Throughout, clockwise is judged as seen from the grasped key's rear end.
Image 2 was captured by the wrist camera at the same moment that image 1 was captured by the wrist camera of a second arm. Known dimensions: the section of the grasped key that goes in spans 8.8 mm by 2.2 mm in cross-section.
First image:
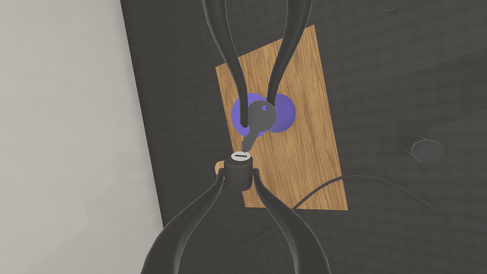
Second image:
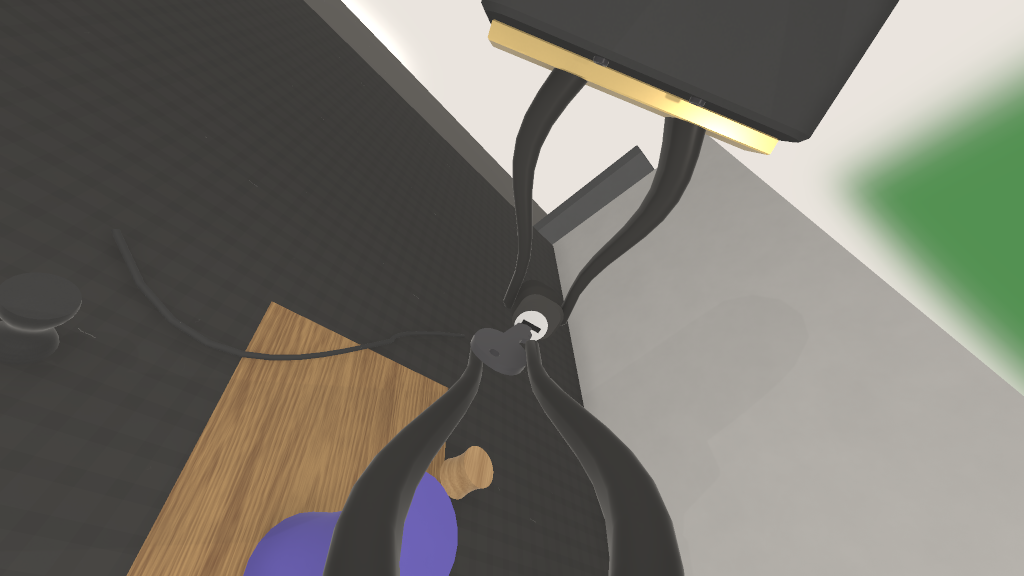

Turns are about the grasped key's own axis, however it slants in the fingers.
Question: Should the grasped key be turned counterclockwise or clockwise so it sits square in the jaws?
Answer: Counterclockwise
